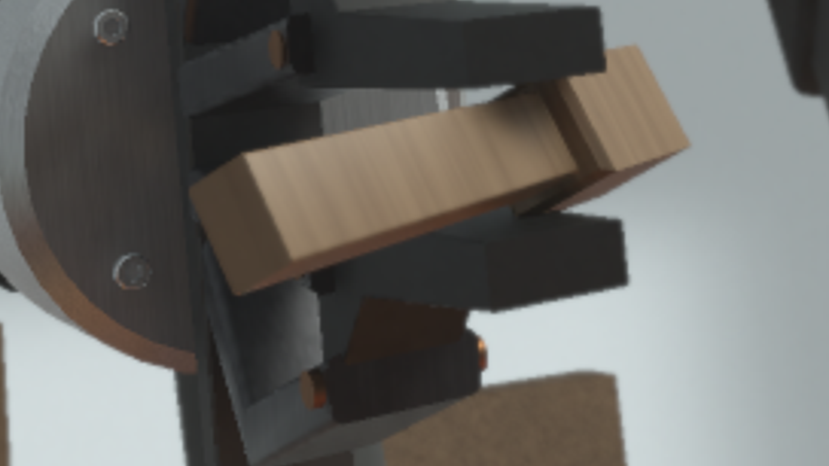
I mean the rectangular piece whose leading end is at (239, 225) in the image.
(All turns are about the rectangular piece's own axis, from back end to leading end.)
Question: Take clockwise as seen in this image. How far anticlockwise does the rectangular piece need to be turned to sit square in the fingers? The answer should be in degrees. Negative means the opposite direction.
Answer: -24
